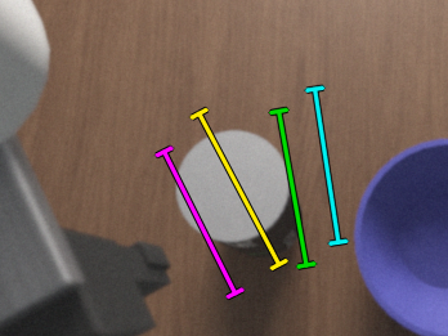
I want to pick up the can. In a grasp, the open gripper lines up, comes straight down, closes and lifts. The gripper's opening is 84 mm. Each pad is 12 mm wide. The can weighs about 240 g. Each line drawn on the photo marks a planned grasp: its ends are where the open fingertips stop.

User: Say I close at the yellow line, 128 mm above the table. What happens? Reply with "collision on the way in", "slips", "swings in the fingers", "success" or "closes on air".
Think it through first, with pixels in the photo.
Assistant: Open fingertips: [199, 113] and [279, 264]
Way in: clear.
The fingers overlap it by 6 mm from their tips.
Width at the pads: 52 mm
Once gripped, the pads press on it head-on.
Weight: about 240 g
Center of mass: [250, 204], 2 mm horizontally from the middle of where it's gripped
The pads can hold that.
Answer: success
